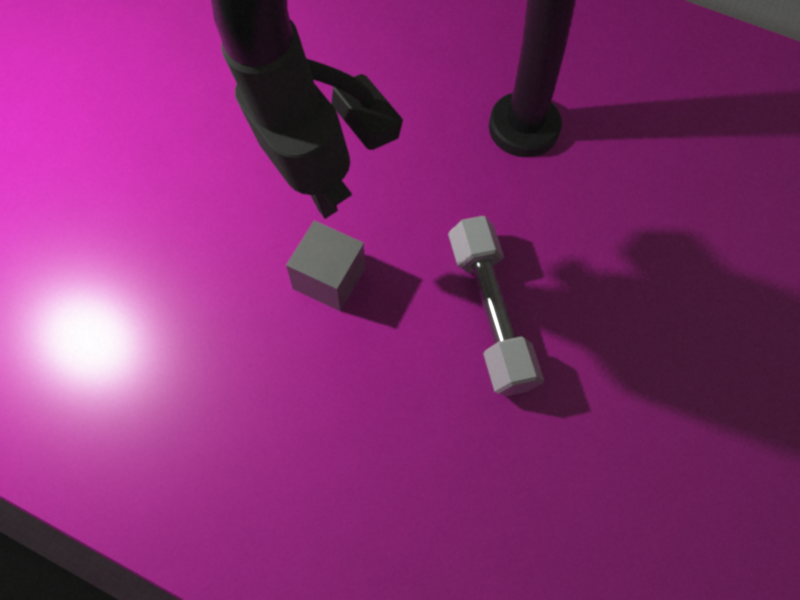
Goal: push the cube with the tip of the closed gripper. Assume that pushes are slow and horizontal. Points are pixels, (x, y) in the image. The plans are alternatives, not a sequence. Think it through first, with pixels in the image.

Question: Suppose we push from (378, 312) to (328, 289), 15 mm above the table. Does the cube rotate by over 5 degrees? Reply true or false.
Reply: Center of mass: (327, 266)
Looking along the push, its line passes 18 mm left of the center of mass.
Pushing on the left turns it clockwise.
Answer: true

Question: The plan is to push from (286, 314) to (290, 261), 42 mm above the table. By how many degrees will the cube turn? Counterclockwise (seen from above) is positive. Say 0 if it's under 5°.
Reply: Center of mass: (327, 266)
Looking along the push, its line passes 39 mm left of the center of mass.
Pushing on the left turns it clockwise.
Answer: -25

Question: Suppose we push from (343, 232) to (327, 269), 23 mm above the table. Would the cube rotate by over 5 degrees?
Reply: Center of mass: (327, 266)
The line of the push goes through the center of mass.
That leaves almost no lever to turn it.
Answer: No.
